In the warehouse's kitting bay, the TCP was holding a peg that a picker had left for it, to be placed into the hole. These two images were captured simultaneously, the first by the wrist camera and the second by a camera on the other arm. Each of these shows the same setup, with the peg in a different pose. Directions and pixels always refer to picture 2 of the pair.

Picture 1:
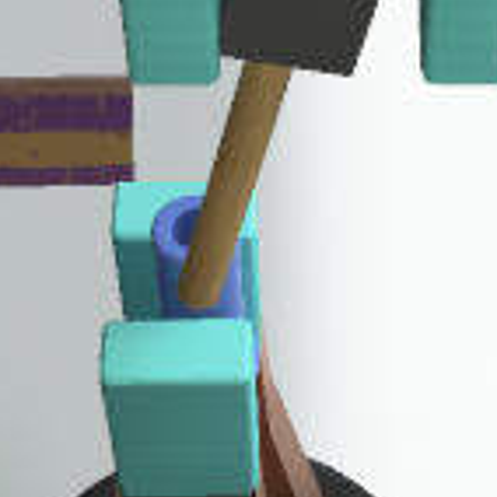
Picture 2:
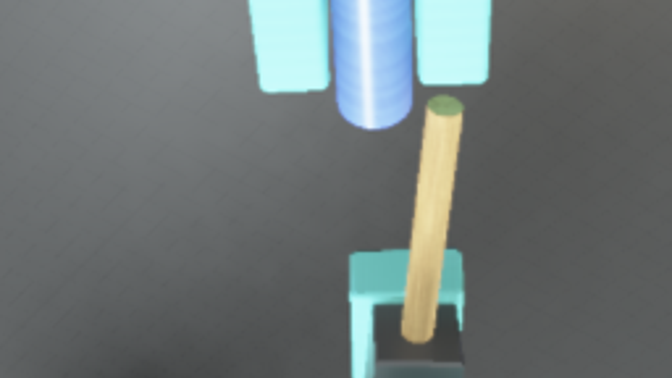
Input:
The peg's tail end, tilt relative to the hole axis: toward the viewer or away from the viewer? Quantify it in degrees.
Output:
14° toward
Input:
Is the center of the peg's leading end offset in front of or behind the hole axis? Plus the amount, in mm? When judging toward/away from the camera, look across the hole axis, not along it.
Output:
0.4 mm in front
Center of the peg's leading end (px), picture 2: (445, 106)
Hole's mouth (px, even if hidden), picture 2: (375, 101)

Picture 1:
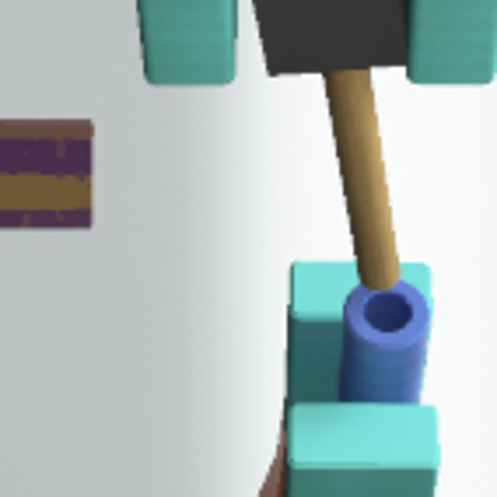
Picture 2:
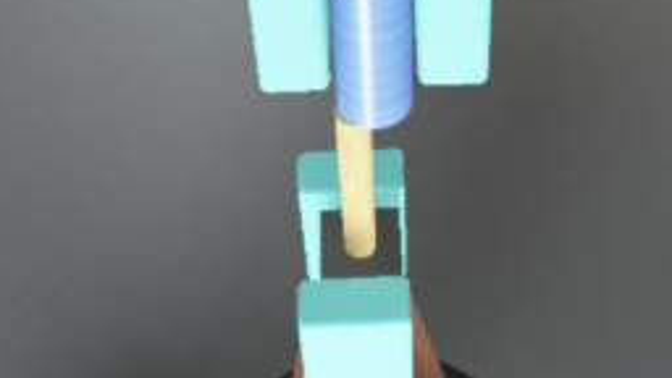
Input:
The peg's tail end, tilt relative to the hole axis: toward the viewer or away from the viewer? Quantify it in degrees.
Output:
9° away
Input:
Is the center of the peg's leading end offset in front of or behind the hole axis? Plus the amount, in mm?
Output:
0.9 mm behind
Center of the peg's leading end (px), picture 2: (352, 110)
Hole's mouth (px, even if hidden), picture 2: (375, 101)

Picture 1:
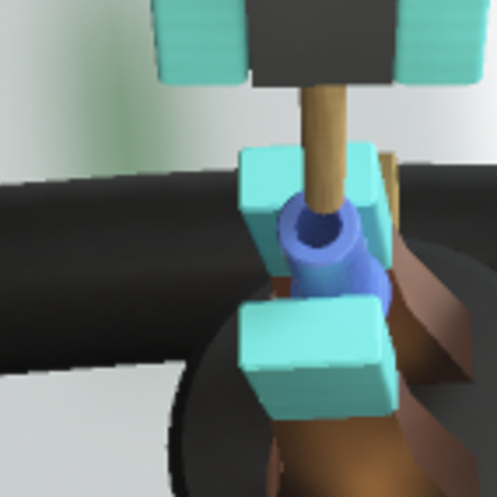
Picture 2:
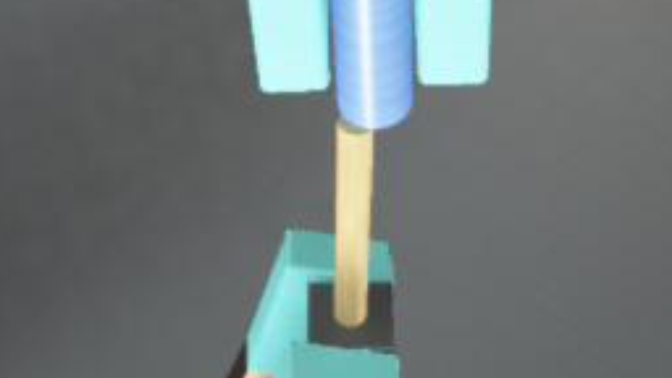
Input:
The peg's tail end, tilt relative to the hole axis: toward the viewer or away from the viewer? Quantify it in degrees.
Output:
5° toward
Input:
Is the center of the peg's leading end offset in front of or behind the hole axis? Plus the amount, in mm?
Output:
1.1 mm in front
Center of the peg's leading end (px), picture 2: (355, 122)
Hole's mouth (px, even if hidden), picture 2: (375, 101)

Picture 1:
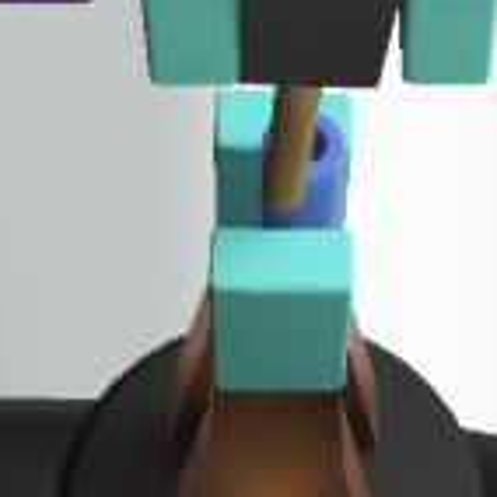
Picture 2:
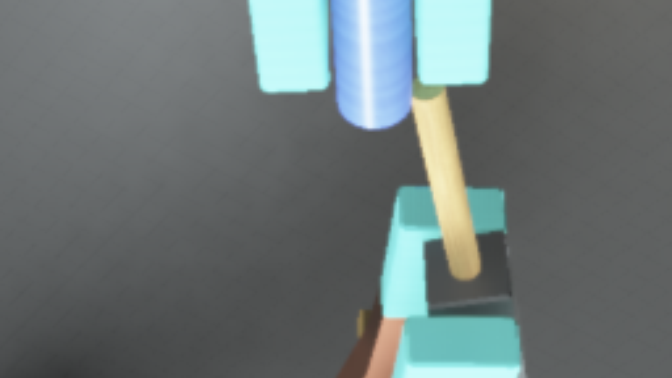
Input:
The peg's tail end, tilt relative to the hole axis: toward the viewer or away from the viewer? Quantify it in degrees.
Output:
2° toward
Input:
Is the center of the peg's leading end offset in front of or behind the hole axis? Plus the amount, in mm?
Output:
2.5 mm behind
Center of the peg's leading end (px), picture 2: (426, 87)
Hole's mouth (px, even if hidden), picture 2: (375, 101)

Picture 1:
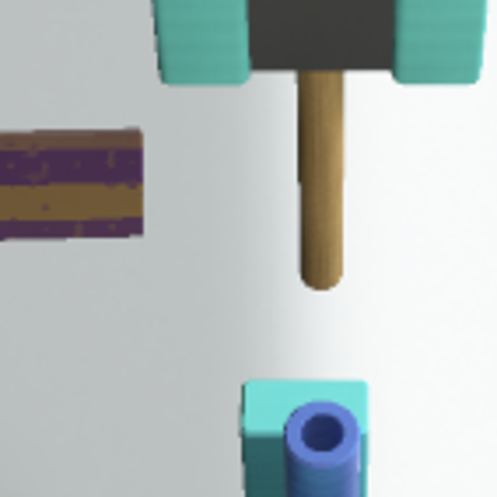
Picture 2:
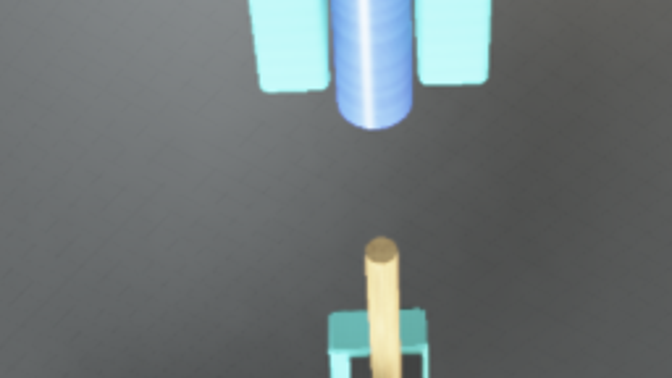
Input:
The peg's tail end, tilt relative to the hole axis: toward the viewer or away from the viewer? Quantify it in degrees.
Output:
0°
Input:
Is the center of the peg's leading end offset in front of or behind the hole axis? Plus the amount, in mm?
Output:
0.0 mm
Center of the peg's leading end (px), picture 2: (381, 250)
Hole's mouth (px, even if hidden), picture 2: (375, 101)
